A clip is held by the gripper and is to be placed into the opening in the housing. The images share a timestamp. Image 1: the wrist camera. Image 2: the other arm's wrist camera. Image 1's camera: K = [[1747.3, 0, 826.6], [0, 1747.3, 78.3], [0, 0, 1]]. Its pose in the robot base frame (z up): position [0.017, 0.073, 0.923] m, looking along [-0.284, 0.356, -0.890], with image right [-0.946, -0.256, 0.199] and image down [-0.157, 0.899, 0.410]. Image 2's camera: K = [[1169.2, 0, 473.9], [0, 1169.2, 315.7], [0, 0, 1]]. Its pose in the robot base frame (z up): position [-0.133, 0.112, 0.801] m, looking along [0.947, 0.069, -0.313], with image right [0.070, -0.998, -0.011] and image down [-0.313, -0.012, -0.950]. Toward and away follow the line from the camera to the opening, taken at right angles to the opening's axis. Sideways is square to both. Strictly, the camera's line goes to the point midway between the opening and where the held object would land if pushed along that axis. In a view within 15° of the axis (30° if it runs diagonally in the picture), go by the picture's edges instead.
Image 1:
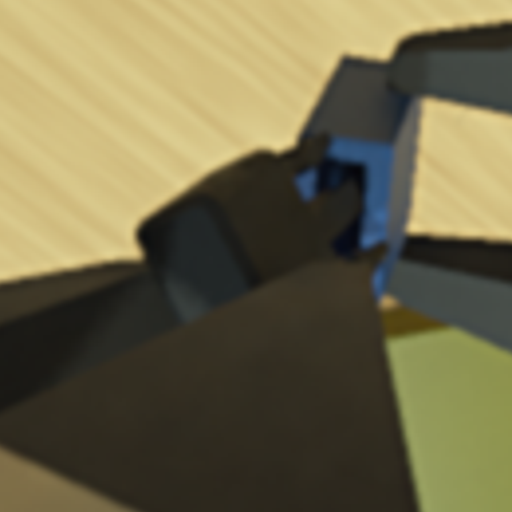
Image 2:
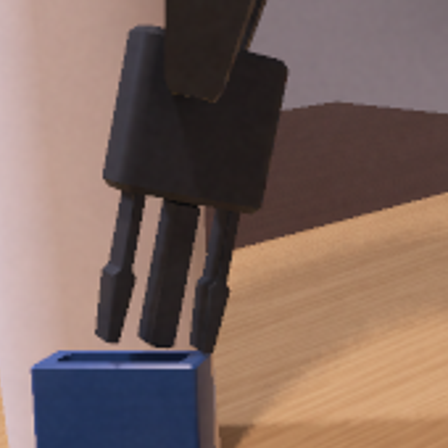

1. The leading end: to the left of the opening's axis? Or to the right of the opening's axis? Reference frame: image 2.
Right
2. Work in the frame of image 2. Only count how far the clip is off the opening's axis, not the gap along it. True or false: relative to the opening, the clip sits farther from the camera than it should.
False
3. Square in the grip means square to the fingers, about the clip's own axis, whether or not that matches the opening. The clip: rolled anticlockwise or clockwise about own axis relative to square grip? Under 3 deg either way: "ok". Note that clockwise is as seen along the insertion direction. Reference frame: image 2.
Anticlockwise
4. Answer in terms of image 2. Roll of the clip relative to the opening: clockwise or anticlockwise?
Anticlockwise
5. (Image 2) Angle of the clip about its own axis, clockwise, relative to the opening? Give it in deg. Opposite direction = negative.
-35
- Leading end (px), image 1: (337, 200)
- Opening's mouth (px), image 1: (336, 227)
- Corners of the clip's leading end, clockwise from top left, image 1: (284, 150), (327, 130), (390, 250), (347, 270)
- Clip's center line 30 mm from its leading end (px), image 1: (257, 278)
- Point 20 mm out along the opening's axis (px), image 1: (295, 320)
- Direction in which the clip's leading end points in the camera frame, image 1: [-0.03, -0.17, 0.99]
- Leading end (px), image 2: (155, 344)
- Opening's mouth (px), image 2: (123, 357)
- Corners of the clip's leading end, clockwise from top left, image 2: (94, 334), (199, 345), (214, 353), (106, 343)
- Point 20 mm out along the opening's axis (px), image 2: (116, 208)
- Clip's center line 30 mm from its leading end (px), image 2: (197, 122)
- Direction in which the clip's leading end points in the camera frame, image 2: [-0.21, 0.97, 0.10]
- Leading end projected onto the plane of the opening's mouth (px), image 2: (155, 357)
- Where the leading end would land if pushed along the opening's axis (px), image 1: (341, 193)
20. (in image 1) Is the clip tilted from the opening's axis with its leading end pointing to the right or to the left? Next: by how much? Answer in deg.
Right, 7 deg
